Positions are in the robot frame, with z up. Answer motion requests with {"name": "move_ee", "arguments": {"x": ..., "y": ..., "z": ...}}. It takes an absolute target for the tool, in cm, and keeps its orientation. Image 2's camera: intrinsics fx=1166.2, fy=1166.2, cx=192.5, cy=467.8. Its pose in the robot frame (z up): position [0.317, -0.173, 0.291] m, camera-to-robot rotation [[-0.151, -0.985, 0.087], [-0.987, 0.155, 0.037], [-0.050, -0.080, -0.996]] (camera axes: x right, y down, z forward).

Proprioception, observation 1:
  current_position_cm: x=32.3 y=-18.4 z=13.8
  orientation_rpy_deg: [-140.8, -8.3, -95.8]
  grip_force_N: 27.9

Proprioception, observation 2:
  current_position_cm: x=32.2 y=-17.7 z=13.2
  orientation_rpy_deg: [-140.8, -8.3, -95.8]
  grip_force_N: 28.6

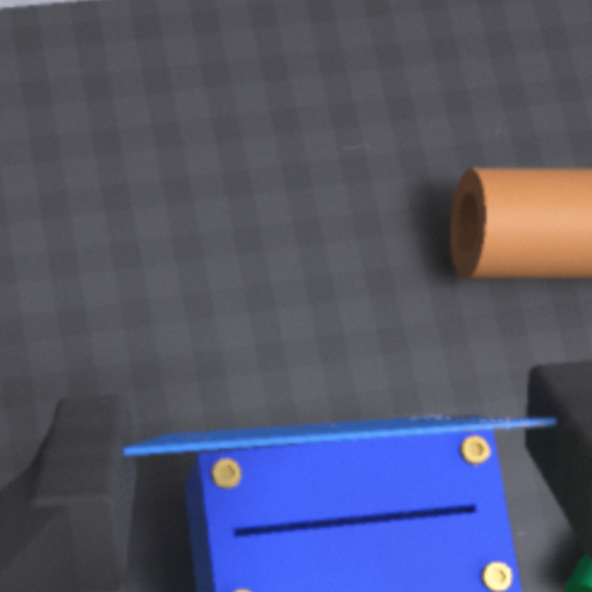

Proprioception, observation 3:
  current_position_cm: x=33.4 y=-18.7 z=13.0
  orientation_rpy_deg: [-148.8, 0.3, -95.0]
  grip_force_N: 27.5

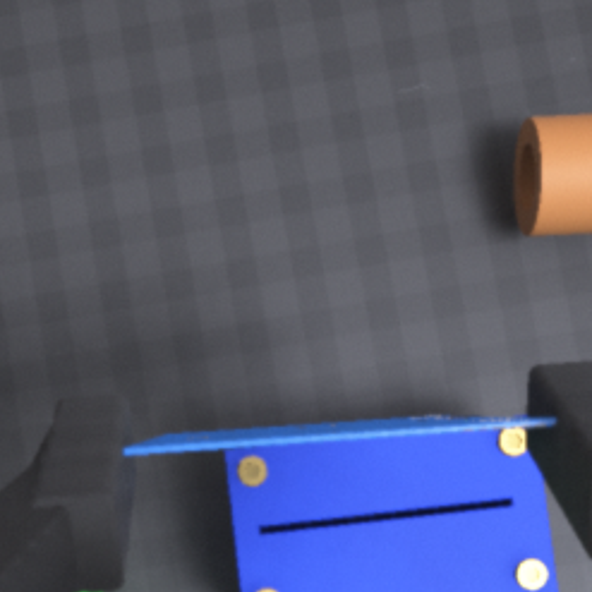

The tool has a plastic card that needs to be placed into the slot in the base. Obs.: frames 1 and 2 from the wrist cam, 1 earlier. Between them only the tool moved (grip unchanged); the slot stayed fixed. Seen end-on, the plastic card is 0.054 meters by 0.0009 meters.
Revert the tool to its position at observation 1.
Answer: {"name": "move_ee", "arguments": {"x": 32.3, "y": -18.4, "z": 13.8}}

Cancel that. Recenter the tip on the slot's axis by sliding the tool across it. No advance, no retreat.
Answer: {"name": "move_ee", "arguments": {"x": 31.5, "y": -20.3, "z": 13.0}}

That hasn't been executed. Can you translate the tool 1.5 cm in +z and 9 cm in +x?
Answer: {"name": "move_ee", "arguments": {"x": 42.4, "y": -18.7, "z": 14.5}}
